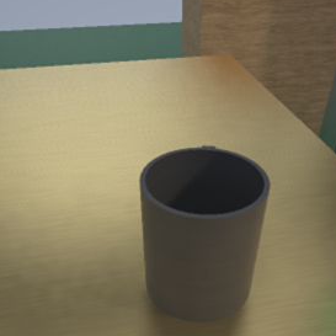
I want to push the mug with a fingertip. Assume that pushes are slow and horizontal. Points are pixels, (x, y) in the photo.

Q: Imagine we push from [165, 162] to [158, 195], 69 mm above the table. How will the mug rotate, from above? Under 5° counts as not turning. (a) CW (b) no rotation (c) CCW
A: c
